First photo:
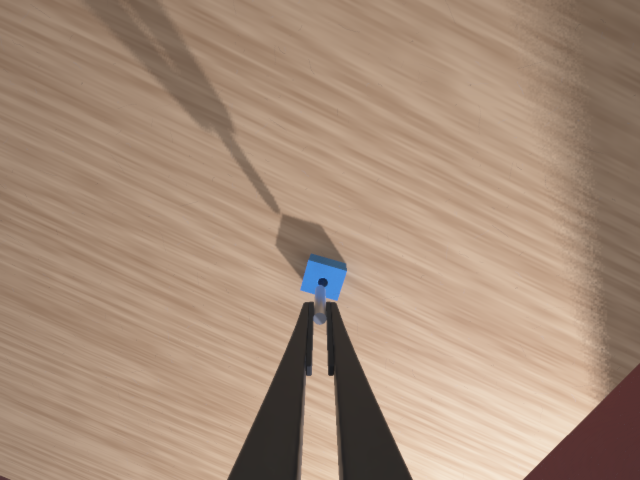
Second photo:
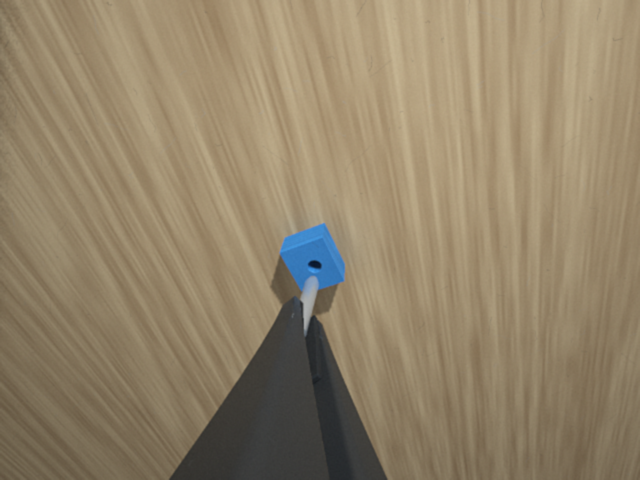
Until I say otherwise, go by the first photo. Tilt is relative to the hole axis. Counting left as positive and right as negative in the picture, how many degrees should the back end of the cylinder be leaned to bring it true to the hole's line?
4°
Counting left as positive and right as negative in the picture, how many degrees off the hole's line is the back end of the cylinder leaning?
-4°
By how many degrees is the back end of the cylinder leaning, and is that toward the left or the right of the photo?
4°, toward the right.
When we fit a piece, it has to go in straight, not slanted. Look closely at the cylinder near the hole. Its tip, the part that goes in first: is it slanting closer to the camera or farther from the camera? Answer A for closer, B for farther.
B
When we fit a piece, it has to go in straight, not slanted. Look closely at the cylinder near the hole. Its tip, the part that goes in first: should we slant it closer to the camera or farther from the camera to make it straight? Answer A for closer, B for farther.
A
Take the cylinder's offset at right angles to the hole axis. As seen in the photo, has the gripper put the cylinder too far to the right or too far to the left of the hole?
It has put it too far to the left.
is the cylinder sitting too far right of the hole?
no
